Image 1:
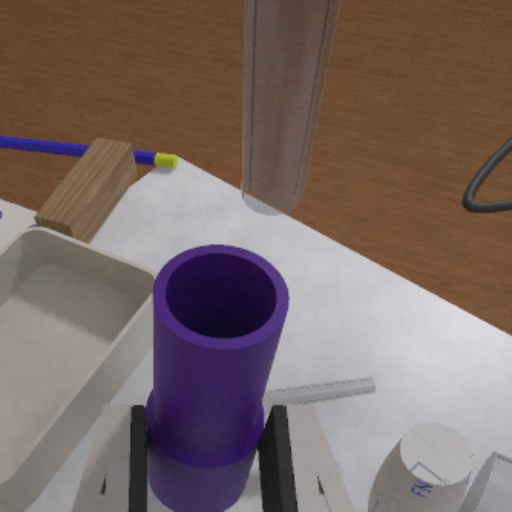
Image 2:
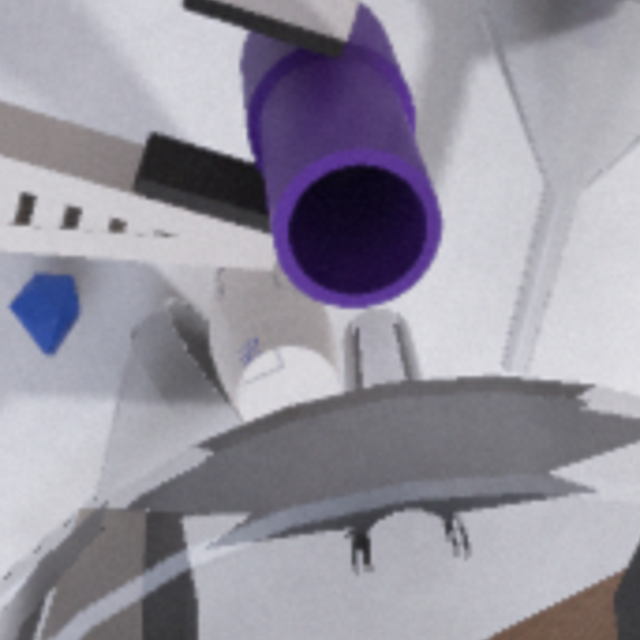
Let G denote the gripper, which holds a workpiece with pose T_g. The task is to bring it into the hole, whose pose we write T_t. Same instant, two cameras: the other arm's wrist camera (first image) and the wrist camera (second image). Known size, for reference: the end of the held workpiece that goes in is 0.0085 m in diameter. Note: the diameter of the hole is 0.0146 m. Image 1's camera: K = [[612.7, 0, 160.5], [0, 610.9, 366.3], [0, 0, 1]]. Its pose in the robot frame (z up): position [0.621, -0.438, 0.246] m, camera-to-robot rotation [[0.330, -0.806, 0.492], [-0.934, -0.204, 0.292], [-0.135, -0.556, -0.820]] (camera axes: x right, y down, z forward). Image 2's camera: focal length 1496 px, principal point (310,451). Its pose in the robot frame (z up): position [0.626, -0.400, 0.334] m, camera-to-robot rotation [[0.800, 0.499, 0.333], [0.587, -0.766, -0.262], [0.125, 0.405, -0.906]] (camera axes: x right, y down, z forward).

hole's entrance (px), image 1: (220,293)
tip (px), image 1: (272,192)
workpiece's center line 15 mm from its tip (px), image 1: (284,72)
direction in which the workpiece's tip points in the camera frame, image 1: [0.08, 0.47, 0.88]
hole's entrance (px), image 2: (357,231)
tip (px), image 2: (377,341)
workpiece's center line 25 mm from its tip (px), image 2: (394,451)
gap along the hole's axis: 15 mm
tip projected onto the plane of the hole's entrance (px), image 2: (361,274)
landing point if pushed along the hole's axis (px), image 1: (254,282)
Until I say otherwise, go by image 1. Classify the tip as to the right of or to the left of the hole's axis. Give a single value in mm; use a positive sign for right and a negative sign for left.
+4
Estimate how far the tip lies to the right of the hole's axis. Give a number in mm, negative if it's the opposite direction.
+4
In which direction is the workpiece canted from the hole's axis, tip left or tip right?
right
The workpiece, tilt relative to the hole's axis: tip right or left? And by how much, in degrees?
4 deg right
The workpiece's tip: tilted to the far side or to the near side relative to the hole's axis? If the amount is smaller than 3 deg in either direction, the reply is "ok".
far side
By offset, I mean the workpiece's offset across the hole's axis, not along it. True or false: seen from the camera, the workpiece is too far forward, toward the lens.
False
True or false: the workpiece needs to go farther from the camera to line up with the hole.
False
